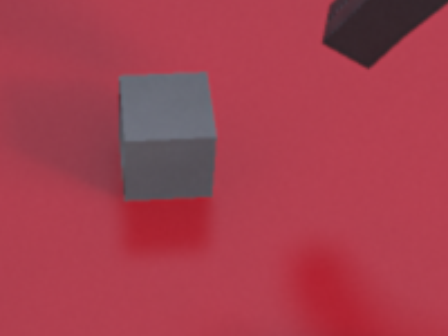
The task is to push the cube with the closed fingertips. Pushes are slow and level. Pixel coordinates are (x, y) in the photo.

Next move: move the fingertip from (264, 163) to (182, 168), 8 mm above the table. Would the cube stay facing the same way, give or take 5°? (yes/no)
no
